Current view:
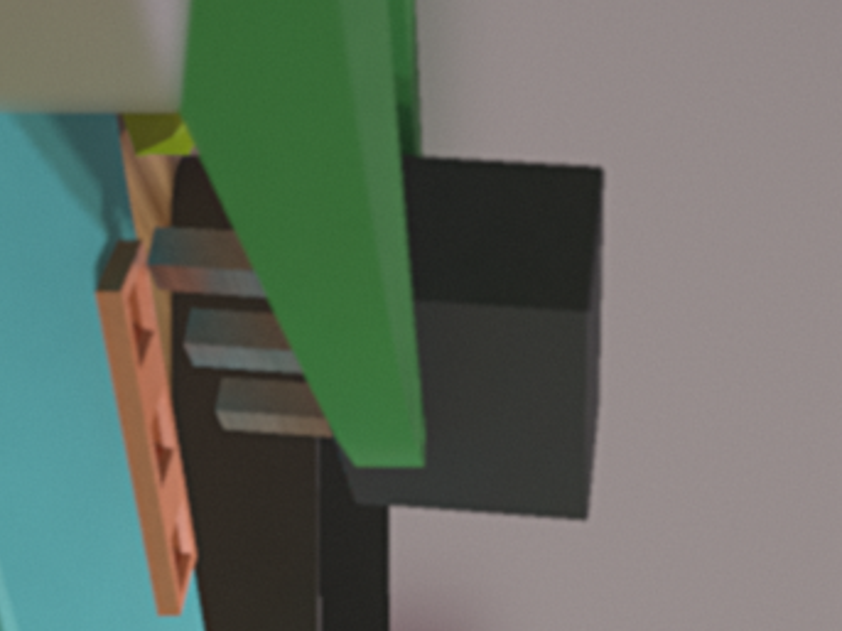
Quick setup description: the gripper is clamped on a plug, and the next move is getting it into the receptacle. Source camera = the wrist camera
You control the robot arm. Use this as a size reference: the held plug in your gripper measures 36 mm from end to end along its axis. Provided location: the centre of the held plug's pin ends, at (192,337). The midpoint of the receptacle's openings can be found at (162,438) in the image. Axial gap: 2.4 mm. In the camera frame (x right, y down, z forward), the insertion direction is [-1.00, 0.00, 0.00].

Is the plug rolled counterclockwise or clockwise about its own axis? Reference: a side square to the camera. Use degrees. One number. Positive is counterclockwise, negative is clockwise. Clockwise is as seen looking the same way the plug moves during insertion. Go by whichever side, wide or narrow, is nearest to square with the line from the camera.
-30.3
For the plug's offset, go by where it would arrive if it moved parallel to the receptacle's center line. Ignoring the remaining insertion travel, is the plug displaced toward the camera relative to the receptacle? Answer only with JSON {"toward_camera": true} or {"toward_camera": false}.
{"toward_camera": false}
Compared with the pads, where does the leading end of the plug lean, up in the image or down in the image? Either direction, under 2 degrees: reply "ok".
Up
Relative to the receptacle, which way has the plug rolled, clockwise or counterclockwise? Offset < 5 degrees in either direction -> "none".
Counterclockwise
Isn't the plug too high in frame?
Yes
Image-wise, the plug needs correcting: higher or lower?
Lower
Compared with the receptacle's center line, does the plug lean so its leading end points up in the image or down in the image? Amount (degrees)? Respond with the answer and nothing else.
Up, 3.9 degrees
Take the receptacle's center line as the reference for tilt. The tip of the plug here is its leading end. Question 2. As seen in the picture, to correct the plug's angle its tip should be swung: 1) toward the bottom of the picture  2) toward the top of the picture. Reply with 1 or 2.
1
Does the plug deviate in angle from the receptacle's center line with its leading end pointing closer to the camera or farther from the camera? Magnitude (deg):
Farther, 5.5 degrees
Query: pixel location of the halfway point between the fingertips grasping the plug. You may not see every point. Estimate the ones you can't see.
(394,370)
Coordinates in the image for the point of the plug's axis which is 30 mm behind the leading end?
(529,360)
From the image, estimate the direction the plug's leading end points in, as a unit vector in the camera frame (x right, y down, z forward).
[-0.99, -0.08, 0.08]
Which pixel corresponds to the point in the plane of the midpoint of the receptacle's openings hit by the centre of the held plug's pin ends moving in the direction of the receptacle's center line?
(165,337)
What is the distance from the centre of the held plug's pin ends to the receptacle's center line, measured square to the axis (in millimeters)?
9.1 mm
